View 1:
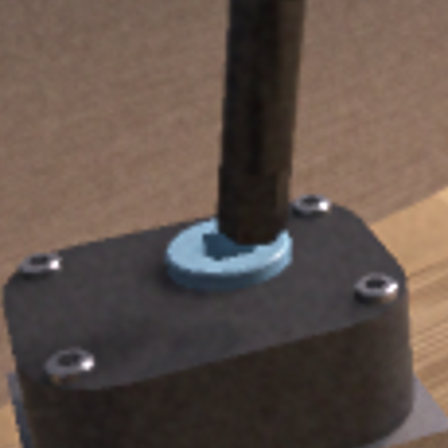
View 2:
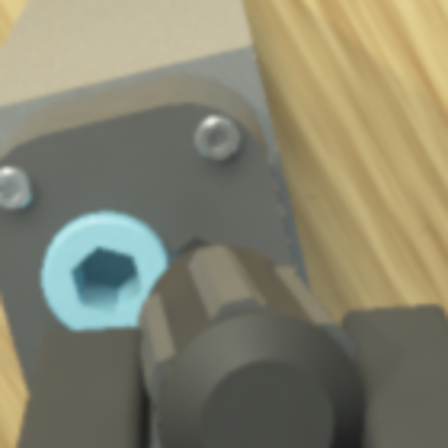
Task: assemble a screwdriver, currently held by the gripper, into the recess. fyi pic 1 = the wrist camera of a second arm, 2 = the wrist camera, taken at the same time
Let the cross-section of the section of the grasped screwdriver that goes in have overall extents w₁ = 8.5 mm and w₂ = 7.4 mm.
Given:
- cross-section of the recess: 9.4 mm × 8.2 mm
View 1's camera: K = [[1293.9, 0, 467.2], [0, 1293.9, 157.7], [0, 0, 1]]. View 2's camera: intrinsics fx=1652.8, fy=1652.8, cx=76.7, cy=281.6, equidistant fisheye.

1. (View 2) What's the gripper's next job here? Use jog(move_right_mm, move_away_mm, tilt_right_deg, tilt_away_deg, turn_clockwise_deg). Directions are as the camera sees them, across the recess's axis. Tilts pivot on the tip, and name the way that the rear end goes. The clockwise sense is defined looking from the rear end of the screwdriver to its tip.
jog(-11.1, 4.1, -3, 10, -9)
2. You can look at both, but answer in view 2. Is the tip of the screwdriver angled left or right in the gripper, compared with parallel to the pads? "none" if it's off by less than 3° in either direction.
left
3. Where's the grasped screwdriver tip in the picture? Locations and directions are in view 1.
[251, 232]
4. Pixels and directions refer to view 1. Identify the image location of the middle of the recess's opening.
[227, 243]
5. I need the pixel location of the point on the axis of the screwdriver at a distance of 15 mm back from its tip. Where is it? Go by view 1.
[259, 119]
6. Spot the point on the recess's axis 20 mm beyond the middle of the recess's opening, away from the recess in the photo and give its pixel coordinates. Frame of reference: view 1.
[209, 100]
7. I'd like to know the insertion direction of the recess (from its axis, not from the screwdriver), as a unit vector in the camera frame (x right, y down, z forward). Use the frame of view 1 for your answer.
[0.04, 0.91, 0.41]
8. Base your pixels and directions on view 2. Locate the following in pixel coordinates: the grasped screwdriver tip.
[198, 271]
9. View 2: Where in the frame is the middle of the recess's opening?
[106, 280]
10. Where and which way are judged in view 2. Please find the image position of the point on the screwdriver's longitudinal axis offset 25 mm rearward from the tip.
[214, 308]
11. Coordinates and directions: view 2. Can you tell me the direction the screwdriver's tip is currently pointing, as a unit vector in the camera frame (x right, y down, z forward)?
[0.00, -0.16, 0.99]
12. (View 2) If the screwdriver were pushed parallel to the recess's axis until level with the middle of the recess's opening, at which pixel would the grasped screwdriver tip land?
[197, 254]
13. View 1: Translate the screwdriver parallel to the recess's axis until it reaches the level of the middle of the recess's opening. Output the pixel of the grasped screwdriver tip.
[257, 282]
